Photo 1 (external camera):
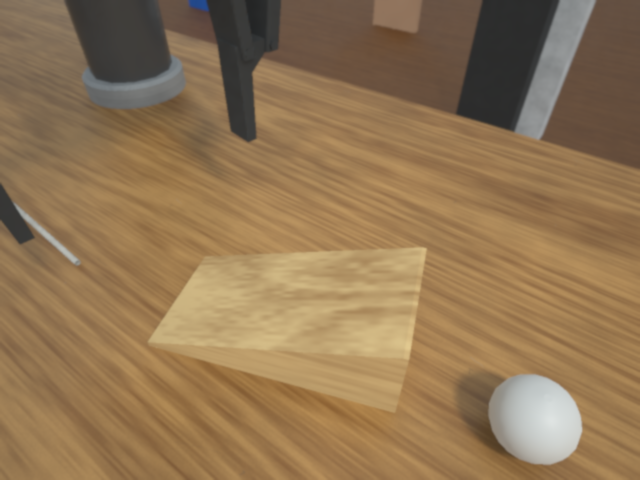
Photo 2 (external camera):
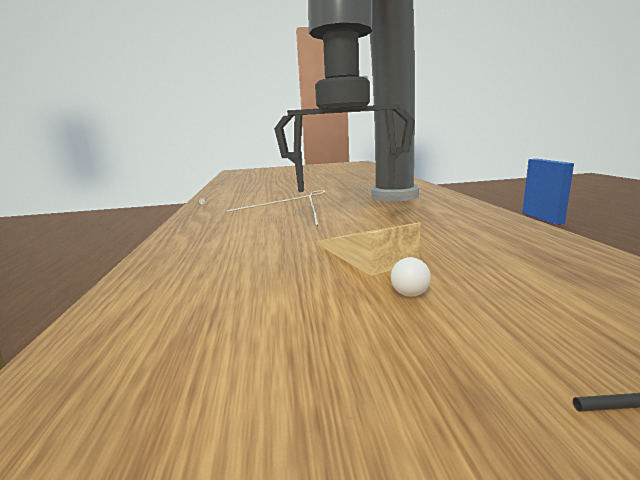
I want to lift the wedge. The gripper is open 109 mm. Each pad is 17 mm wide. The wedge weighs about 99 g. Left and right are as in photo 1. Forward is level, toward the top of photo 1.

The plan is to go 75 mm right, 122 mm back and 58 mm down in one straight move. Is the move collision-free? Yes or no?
No
